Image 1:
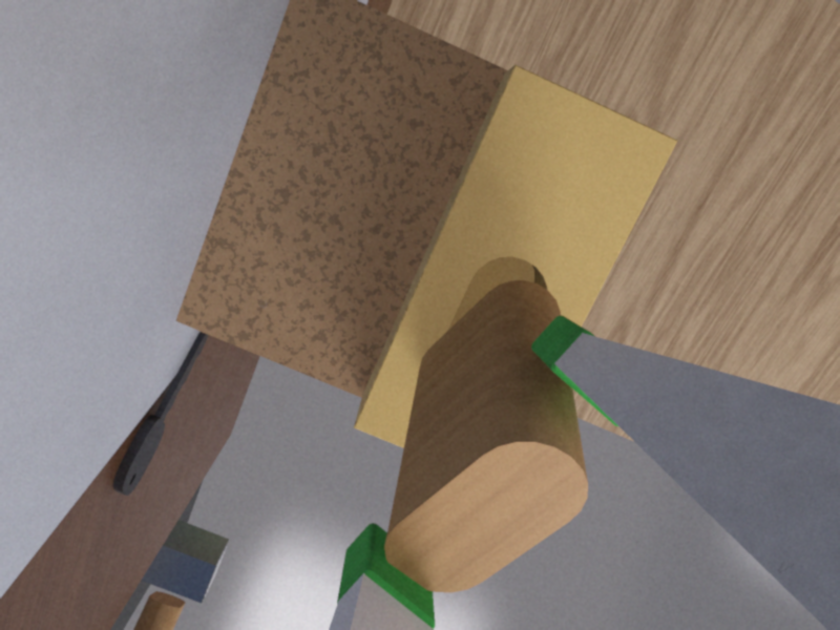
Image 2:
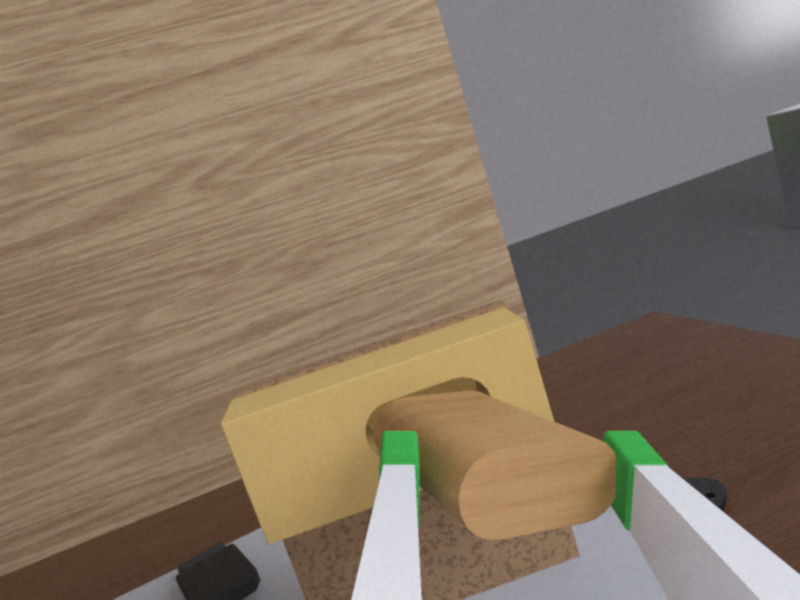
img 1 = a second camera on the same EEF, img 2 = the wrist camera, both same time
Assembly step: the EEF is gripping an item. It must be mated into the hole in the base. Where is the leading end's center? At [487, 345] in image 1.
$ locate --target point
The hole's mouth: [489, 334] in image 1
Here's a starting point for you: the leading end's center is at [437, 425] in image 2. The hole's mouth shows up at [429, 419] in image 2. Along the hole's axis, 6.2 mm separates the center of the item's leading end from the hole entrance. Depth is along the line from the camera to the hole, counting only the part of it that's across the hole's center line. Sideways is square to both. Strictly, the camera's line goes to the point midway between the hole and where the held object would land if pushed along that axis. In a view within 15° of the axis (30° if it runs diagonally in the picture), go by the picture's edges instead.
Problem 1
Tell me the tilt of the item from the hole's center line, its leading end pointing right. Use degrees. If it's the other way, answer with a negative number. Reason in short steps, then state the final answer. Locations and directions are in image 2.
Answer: Leading end at [437, 425]
50 mm back along its center line: [522, 475]
If it were straight, that would be at [474, 500]
The difference has a component of 54.5 px right
At about 4.31 px/mm, that's 54.5 / 4.31 = 12.6 mm
Its rear end leans asin(12.6 / 50) = 15° that way, so its leading end points left
=> -15

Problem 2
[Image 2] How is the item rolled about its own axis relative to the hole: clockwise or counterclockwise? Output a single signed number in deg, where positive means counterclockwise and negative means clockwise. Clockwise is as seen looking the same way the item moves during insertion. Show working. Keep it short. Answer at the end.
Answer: Across its leading end, its midline runs from [436, 393] to [438, 457]
Matched to the hole, that would run from [427, 396] to [446, 454]
So it's rolled about 18° clockwise
=> -18
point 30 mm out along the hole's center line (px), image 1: [500, 373]
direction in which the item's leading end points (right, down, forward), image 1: [0.10, -0.47, 0.87]
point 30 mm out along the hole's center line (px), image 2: [447, 456]
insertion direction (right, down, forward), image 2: [-0.11, -0.15, 0.98]
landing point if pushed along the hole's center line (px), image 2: [433, 418]
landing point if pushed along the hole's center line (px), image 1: [485, 338]

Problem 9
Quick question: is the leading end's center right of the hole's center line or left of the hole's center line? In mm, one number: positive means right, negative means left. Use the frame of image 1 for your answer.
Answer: -1.1

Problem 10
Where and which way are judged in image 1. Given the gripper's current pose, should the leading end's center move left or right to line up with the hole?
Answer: right
